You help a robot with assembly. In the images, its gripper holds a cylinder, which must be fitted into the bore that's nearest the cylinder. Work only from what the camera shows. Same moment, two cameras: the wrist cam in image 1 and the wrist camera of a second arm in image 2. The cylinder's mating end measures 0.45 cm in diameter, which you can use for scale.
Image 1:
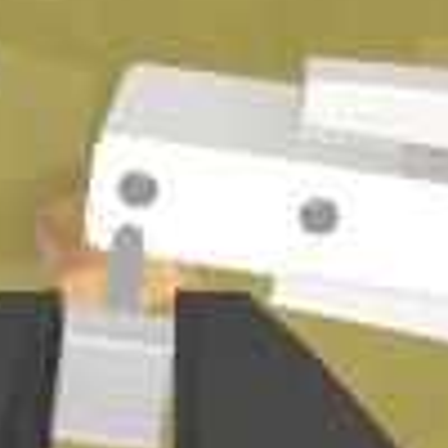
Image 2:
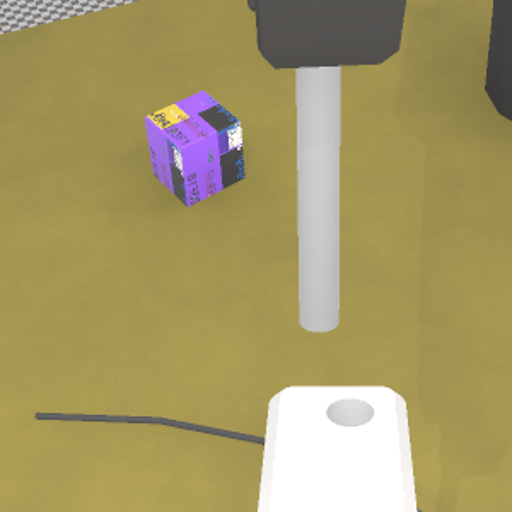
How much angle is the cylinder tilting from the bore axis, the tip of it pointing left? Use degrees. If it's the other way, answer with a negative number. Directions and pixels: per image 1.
2.5

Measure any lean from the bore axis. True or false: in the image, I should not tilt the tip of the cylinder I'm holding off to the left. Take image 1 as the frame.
True

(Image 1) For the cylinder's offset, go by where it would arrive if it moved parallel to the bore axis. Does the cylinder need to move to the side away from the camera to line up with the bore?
No

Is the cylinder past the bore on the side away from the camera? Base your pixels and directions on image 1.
Yes
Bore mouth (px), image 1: (137, 189)
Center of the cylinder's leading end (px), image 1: (128, 240)
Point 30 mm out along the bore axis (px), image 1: (119, 255)
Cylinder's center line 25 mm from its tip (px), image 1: (121, 304)
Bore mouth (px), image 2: (350, 412)
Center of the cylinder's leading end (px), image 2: (319, 321)
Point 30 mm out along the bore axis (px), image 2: (351, 174)
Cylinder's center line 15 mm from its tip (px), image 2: (318, 201)
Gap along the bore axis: 12.2 mm
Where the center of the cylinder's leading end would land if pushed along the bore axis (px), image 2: (319, 413)
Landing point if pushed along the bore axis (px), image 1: (135, 214)
